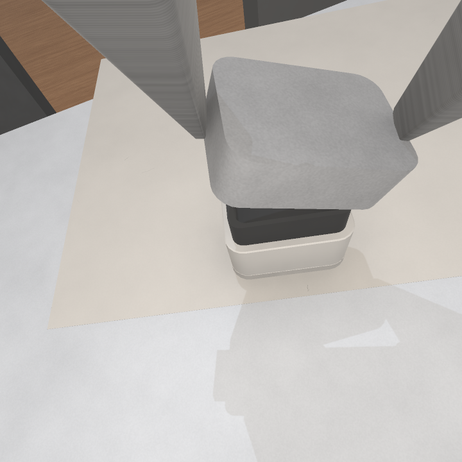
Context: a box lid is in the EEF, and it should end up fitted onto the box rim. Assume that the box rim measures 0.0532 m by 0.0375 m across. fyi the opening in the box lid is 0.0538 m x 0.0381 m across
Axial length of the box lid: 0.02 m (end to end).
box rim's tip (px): [283, 185]
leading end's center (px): [288, 157]
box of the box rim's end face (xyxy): [222, 146, 356, 230]
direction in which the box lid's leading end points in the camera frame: [-0.22, 0.50, 0.84]
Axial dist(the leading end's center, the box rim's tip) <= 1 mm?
no
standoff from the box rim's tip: 32.2 mm
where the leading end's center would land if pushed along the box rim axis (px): [287, 210]
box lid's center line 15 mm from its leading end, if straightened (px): [289, 123]
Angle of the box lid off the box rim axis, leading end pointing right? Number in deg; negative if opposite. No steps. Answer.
-21
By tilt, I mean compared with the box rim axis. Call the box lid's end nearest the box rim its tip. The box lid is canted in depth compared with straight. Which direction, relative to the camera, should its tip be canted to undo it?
Away from the camera
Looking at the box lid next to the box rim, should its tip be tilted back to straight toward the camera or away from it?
Its tip should be tilted back away from the camera.
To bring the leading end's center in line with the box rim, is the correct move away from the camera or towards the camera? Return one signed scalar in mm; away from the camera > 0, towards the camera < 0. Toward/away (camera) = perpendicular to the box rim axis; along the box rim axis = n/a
13.0
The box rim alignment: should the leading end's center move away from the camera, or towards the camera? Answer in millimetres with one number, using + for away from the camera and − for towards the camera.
13.0
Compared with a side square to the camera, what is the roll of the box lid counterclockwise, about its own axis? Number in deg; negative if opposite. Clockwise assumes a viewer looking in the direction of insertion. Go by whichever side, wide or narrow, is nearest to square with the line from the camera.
35
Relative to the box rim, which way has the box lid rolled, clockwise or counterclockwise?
counterclockwise
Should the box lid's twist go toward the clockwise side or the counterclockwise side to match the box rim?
clockwise
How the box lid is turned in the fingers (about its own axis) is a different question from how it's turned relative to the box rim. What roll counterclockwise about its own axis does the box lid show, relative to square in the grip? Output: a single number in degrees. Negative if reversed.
10
